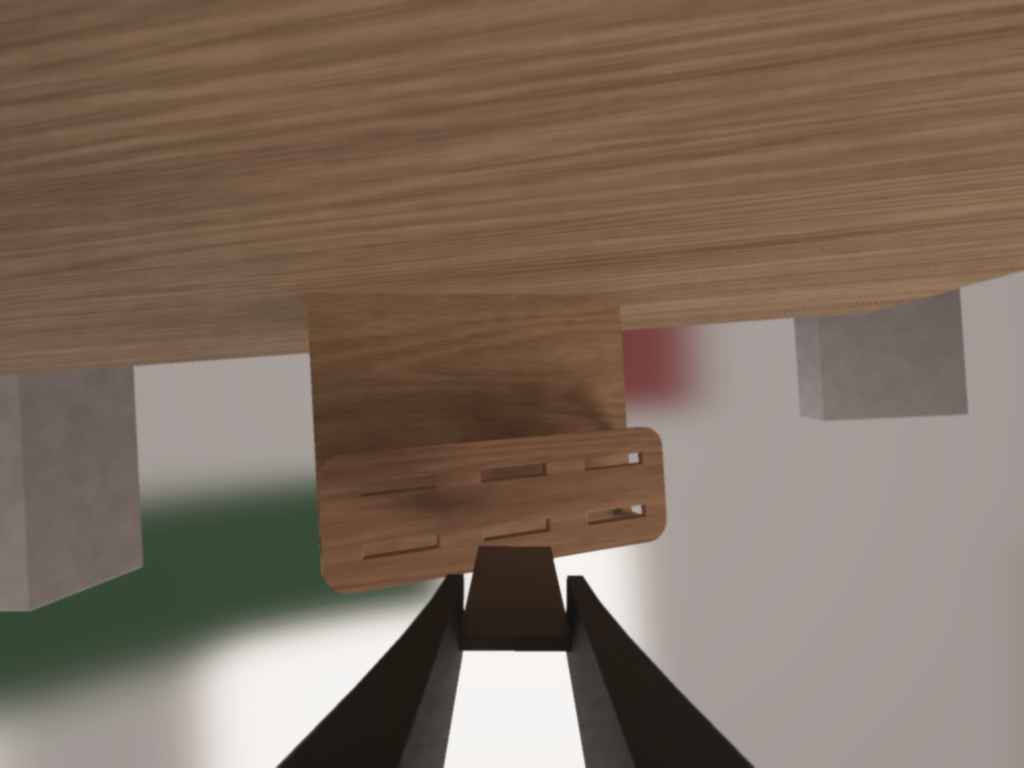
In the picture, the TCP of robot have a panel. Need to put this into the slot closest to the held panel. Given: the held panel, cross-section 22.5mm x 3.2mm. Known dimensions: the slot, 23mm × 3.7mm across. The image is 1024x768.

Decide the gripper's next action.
Swing the panel's rear end 20.2 degrees to the right, pivoting on its tip. Twist it 3.6 degrees anticlockwise, as seen from its rear end. Shift the panel 5.3 mm to the right and 3.9 mm toward the top of the picture. Then push it straight in.
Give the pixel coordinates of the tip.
[514, 551]
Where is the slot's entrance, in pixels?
[517, 529]
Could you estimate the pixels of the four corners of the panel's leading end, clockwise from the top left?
[478, 545], [550, 546], [550, 556], [478, 556]
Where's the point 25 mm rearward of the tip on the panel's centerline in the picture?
[514, 579]
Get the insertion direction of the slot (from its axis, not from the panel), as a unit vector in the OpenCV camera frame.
[-0.34, 0.03, 0.94]
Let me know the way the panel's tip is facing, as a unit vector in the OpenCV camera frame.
[0.00, 0.00, 1.00]
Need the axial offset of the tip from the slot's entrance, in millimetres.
11.9
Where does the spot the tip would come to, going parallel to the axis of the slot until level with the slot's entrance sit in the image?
[502, 542]
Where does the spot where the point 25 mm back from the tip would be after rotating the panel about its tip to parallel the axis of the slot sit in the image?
[546, 574]
